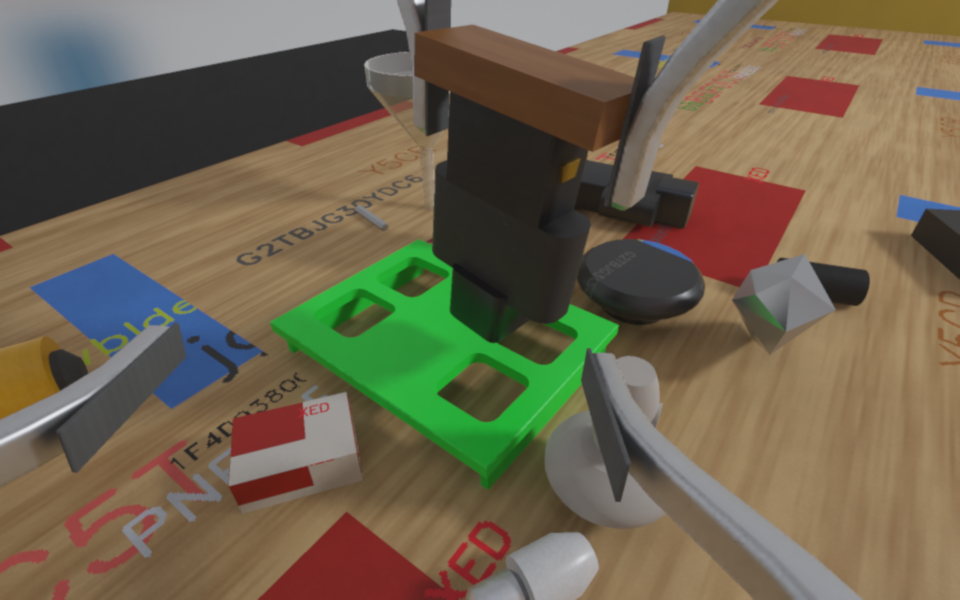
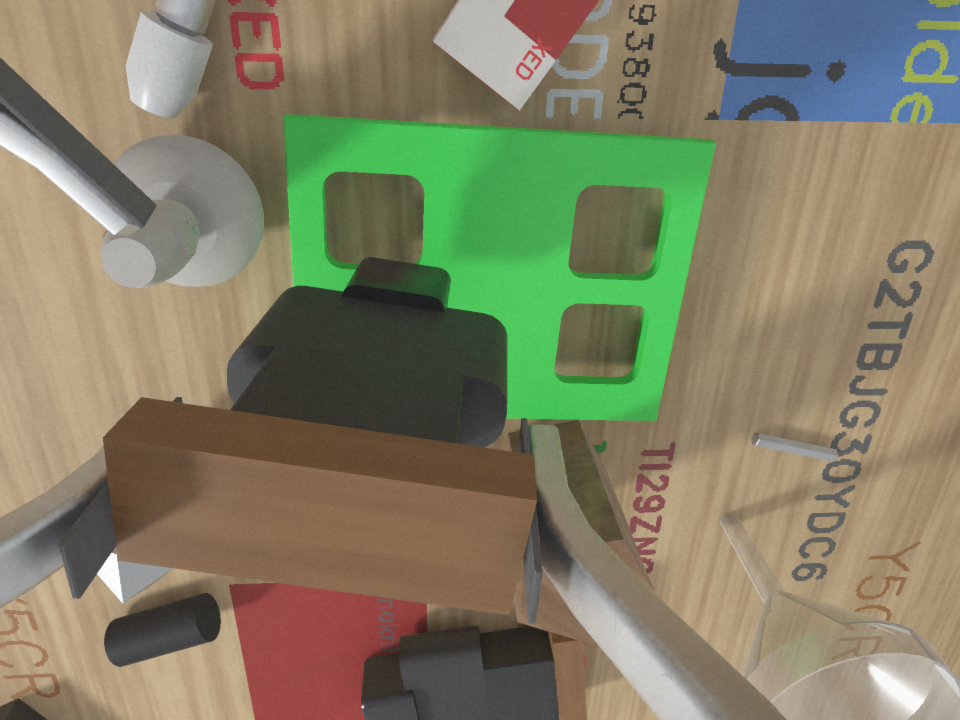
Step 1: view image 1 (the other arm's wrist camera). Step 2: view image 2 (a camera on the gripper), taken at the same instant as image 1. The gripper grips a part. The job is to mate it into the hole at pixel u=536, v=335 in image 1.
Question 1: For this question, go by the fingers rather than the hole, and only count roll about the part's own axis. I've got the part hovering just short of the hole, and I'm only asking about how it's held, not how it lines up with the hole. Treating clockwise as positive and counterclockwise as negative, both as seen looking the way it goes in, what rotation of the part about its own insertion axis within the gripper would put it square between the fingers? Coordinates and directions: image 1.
-5°

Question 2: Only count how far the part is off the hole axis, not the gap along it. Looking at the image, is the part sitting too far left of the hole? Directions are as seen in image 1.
Yes

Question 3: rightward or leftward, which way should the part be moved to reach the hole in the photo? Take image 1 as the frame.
rightward

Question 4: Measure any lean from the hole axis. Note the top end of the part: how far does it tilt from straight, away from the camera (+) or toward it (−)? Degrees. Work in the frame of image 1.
-3°

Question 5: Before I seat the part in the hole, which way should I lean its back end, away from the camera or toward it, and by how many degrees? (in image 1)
Away from the camera, by 3 degrees.

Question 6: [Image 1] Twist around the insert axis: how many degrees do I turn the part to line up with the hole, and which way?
5°, counterclockwise

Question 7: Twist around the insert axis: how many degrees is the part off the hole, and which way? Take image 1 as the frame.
5°, clockwise

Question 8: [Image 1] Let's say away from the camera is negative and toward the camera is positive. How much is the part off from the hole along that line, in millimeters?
+11 mm

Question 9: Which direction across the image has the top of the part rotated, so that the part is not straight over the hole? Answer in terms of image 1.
Right

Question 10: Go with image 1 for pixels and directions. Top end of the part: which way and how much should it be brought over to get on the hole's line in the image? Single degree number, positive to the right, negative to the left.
-6°
